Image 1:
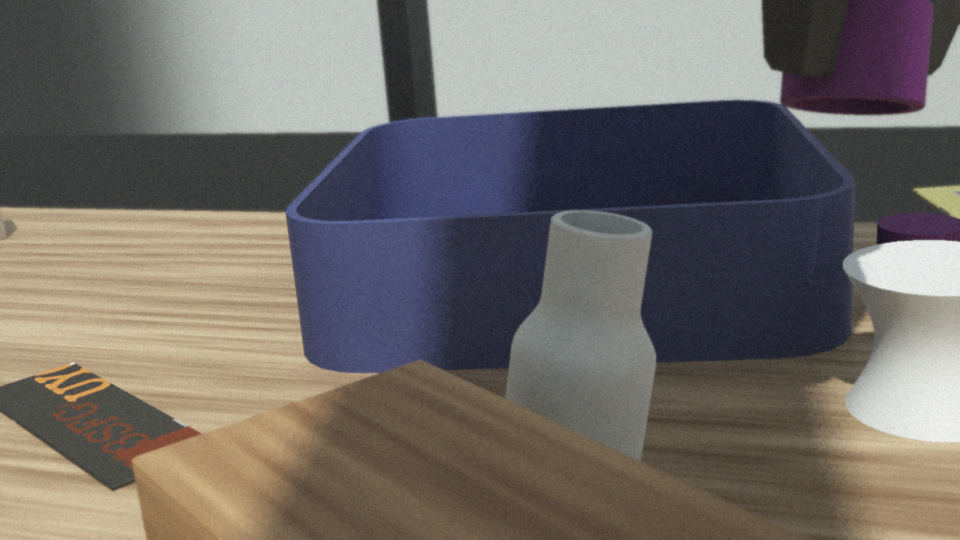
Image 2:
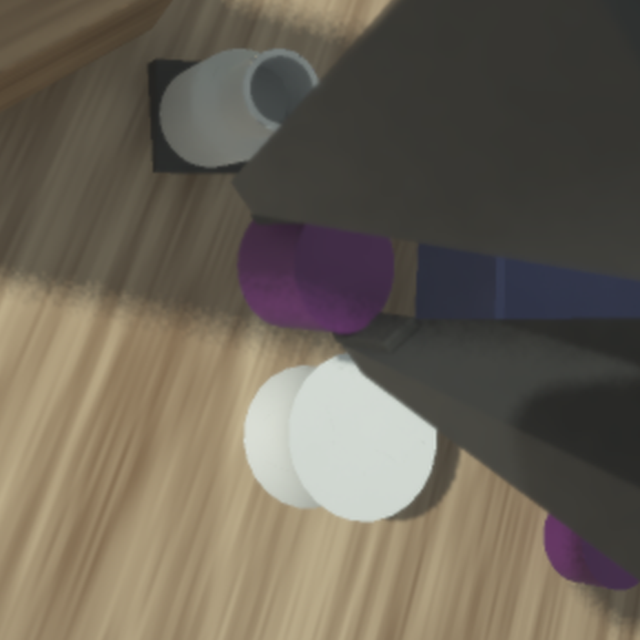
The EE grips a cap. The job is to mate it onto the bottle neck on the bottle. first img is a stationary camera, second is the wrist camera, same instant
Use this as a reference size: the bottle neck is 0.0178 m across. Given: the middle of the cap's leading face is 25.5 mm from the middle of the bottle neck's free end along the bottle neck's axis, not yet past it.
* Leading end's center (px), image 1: (851, 106)
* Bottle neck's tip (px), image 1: (601, 222)
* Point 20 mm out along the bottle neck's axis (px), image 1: (617, 109)
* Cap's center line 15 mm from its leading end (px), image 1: (858, 14)
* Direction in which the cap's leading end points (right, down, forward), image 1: [-0.07, 1.00, 0.02]
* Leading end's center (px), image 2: (286, 264)
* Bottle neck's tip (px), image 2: (282, 89)
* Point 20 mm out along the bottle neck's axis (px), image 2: (322, 75)
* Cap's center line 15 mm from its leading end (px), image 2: (341, 265)
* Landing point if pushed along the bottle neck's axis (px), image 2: (238, 262)
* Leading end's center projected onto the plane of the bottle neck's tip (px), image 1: (821, 255)

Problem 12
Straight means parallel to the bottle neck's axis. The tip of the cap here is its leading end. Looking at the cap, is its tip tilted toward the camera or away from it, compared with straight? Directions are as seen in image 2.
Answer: toward

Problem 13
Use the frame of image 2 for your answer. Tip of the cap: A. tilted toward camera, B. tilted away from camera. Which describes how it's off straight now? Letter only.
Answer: A

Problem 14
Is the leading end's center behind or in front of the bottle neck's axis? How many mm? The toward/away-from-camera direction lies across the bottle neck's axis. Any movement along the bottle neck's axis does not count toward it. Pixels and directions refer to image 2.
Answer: In front, 16.1 mm

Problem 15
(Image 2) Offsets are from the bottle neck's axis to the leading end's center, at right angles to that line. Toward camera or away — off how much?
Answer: 16.1 mm toward the camera.

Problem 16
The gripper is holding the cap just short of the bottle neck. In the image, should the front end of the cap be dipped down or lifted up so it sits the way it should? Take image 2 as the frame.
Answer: down

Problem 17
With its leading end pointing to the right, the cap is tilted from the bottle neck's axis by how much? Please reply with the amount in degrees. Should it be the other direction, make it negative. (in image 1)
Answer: +5

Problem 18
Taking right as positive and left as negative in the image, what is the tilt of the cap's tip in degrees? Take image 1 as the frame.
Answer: 5°
